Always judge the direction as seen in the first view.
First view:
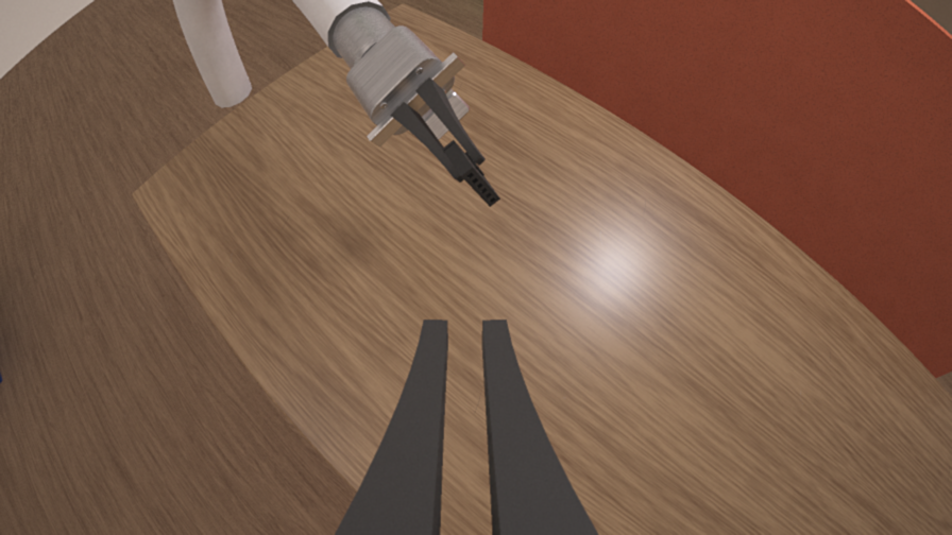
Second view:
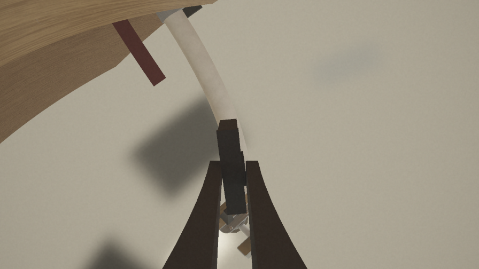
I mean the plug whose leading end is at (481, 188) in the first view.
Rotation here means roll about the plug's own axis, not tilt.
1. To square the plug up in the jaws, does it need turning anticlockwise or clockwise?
Anticlockwise
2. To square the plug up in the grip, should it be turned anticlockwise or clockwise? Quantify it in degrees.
6° anticlockwise
